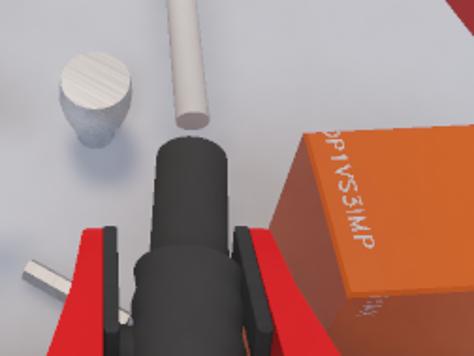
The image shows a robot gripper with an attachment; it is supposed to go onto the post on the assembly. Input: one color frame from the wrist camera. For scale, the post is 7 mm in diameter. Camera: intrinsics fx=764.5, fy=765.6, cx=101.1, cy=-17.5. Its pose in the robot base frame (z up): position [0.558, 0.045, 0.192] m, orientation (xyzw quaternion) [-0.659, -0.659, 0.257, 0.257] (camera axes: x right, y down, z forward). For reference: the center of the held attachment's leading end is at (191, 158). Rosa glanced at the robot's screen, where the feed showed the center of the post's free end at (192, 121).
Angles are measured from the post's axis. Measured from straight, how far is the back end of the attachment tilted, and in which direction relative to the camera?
9°, toward the camera
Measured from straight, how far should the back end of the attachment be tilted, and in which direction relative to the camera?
9°, away from the camera
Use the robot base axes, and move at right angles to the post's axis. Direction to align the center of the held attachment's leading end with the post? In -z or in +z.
-z
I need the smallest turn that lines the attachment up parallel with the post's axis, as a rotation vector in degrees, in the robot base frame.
[0, 9, 7]
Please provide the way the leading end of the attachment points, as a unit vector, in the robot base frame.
[-0.98, 0.11, -0.15]
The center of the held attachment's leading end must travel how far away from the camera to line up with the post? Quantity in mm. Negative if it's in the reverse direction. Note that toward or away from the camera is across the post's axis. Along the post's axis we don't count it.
8
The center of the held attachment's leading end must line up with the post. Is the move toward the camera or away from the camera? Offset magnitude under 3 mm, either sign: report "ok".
Away
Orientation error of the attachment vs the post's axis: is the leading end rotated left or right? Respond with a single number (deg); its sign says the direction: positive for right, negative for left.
5
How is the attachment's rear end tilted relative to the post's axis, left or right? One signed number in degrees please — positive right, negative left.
-5
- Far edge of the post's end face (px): (193, 130)
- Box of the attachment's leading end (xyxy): [156, 134, 227, 180]
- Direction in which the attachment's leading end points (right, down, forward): [0.11, -0.62, 0.77]
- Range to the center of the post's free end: 15.9 cm
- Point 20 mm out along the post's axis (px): (201, 213)
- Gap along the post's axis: 13 mm
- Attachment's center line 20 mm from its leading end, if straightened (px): (201, 265)
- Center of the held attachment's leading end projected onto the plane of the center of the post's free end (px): (186, 98)
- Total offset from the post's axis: 8 mm
